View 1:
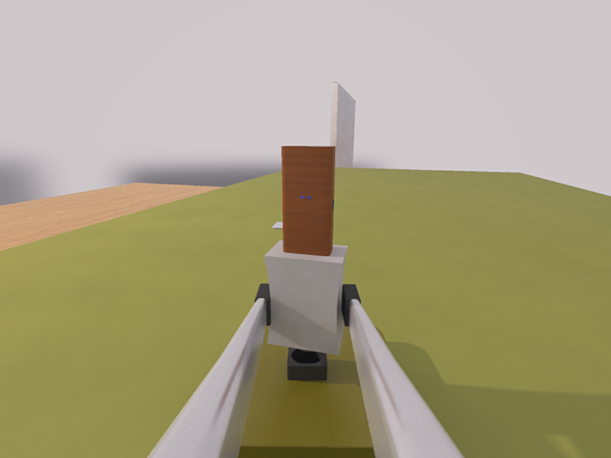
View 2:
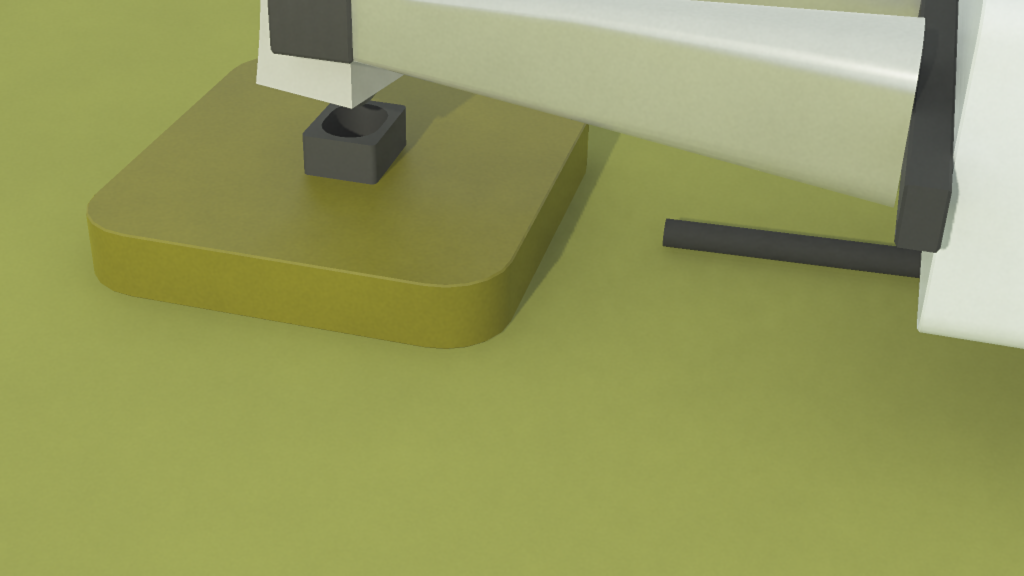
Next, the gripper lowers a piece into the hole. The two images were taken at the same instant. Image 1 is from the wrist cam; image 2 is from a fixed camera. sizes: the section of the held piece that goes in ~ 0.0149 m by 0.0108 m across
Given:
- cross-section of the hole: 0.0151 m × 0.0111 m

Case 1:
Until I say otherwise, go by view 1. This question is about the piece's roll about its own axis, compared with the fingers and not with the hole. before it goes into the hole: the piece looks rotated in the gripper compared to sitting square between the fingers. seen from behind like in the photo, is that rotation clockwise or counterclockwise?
clockwise
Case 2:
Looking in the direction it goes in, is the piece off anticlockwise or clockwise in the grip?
clockwise
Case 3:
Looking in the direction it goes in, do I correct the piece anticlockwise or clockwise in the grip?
anticlockwise
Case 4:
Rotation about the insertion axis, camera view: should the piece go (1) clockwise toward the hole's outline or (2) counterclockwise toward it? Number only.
2
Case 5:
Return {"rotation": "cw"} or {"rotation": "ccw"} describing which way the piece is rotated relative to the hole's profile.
{"rotation": "cw"}
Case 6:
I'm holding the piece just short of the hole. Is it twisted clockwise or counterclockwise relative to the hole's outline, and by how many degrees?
Clockwise, 13 degrees.
